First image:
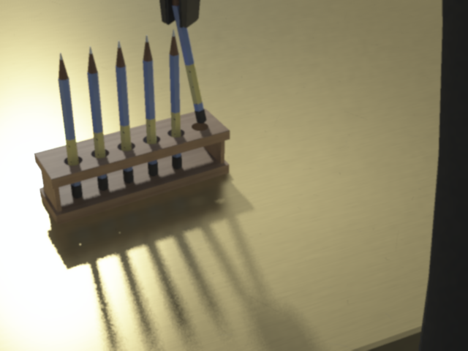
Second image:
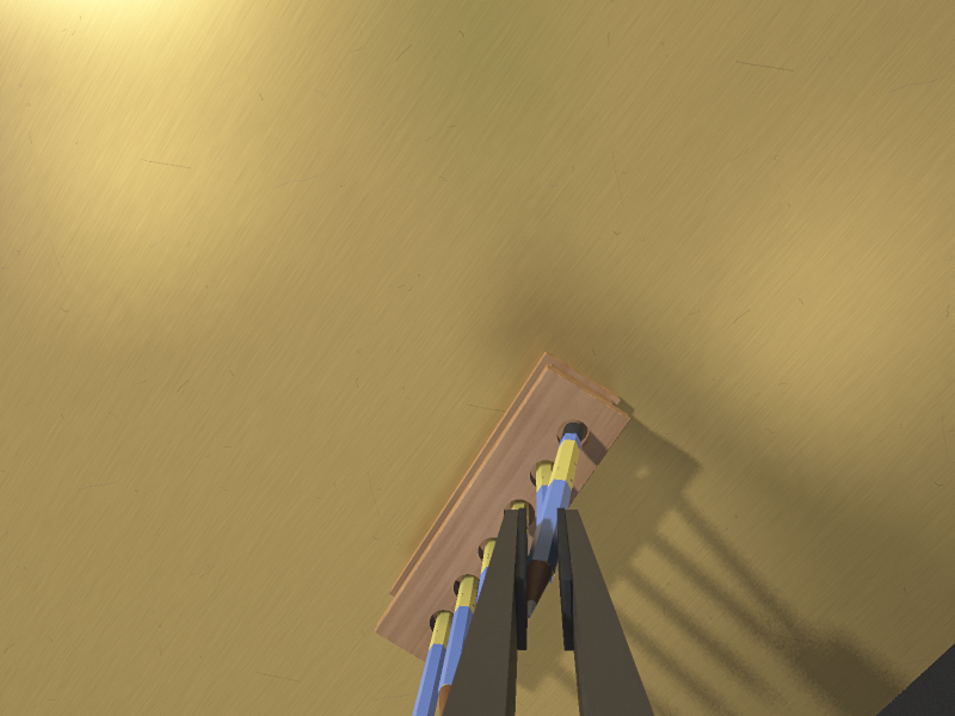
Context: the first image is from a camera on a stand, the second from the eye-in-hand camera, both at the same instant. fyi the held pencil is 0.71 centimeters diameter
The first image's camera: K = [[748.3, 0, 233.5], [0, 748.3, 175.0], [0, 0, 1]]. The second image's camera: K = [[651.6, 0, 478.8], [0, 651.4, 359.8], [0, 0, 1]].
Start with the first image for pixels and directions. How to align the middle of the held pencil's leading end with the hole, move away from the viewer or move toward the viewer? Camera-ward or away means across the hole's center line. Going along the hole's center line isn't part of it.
Toward
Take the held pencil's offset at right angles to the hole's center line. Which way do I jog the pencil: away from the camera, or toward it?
toward
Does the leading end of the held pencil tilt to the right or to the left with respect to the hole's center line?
Right
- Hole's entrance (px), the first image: (199, 126)
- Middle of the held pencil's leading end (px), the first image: (201, 121)
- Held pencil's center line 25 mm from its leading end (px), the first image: (195, 90)
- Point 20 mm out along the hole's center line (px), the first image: (199, 101)
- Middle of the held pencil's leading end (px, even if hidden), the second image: (573, 430)
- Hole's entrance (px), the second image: (573, 435)
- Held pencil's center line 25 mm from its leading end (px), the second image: (566, 459)
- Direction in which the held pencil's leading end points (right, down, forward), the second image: [0.23, -0.28, 0.93]
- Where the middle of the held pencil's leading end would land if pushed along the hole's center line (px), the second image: (573, 428)
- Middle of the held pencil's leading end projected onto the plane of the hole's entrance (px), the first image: (201, 125)
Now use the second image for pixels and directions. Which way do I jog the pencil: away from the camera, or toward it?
away
